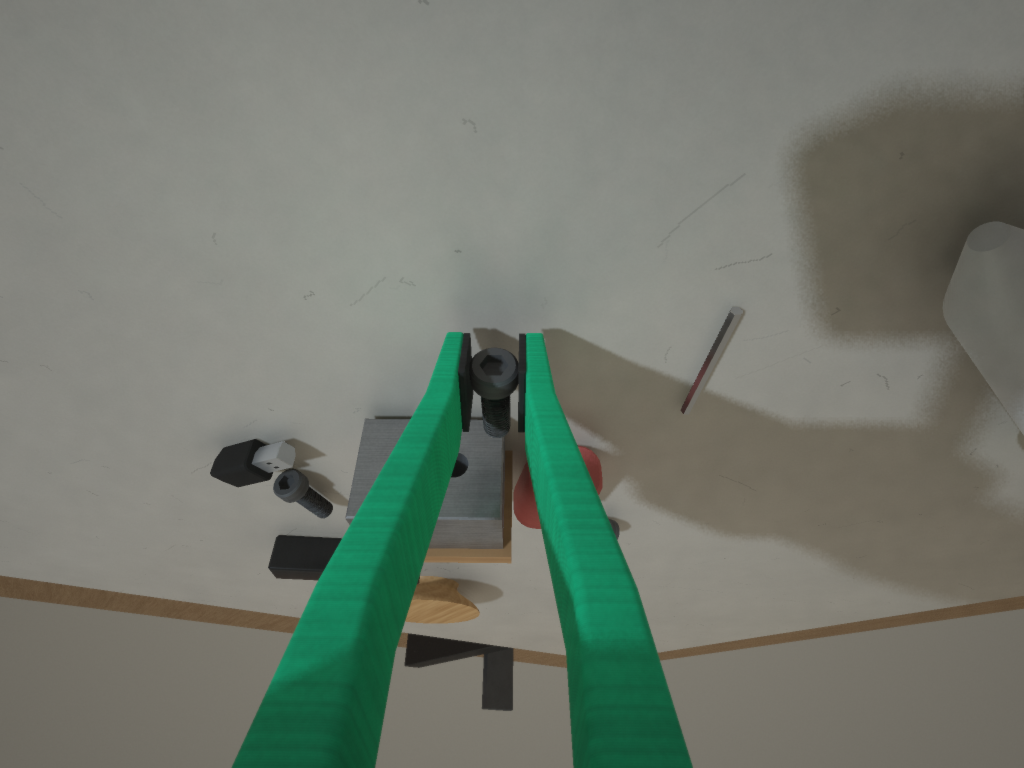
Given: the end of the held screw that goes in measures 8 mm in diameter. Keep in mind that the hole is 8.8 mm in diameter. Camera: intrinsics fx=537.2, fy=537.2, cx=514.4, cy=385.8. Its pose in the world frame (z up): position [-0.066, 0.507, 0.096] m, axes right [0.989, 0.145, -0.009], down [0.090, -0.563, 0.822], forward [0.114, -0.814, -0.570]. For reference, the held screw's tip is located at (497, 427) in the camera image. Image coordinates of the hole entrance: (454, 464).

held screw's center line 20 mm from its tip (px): (495, 388)
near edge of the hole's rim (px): (455, 477)
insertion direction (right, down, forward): [0.00, 0.57, 0.82]
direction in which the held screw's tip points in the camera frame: [0.00, 0.57, 0.82]
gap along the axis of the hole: 17.0 mm
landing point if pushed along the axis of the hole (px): (498, 454)

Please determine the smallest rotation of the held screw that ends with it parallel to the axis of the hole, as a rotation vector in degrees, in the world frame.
[0, 0, 0]

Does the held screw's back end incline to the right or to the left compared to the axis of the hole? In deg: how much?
0°

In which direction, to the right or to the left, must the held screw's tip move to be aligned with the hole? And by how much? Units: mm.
14.2 mm left

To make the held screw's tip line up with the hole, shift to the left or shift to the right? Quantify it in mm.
14.2 mm left

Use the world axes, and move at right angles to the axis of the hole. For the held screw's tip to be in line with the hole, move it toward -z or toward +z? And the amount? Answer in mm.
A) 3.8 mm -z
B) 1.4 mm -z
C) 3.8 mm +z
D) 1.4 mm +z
C

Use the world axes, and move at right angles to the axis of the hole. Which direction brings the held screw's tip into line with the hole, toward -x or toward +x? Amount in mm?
13.6 mm -x

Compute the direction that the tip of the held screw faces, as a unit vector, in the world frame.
[0.14, -0.99, 0.00]

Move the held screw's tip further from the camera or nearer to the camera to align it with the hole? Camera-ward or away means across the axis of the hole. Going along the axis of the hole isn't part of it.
nearer

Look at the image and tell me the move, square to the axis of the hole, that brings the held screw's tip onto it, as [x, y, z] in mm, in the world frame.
[-13.6, -2.0, 3.8]
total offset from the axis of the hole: 14.2 mm
